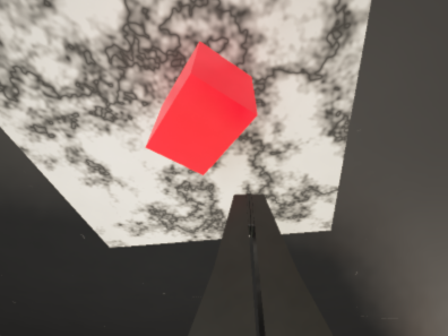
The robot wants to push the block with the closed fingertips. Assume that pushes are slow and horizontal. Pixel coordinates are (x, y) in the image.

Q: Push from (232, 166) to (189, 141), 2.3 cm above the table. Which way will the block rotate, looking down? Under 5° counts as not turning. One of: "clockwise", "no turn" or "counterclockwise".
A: clockwise

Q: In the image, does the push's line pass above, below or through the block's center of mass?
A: Below it

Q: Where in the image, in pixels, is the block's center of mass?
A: (201, 109)

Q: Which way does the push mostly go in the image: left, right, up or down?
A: left
